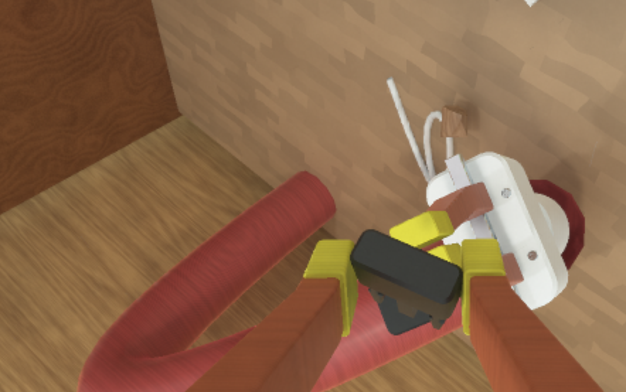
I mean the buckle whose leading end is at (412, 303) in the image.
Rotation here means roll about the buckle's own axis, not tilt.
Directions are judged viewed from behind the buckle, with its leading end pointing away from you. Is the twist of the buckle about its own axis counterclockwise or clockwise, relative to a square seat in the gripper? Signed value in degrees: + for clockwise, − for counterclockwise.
25

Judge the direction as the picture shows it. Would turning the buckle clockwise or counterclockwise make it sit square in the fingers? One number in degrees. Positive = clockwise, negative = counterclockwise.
-25
